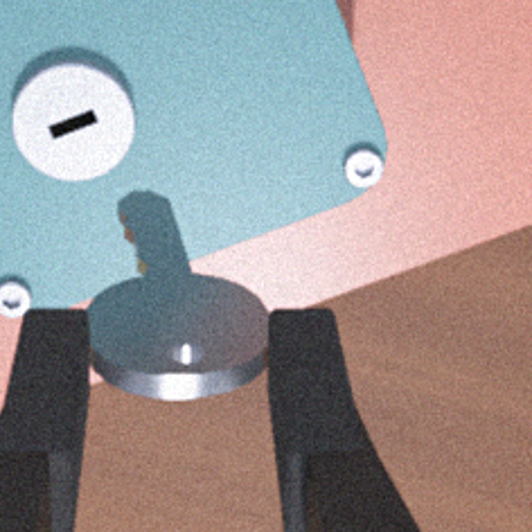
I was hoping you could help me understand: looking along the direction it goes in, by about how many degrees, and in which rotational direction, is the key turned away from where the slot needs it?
22° clockwise

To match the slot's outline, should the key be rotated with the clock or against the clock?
against

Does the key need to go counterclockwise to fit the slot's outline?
Yes

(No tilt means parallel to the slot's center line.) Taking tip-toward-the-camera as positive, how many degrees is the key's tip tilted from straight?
4 degrees

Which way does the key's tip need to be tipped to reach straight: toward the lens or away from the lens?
Away from the lens, by 4°.

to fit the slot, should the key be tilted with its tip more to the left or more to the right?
right

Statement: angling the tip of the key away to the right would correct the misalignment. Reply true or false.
true

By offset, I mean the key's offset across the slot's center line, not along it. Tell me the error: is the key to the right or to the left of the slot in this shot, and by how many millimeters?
To the right, 11 millimeters
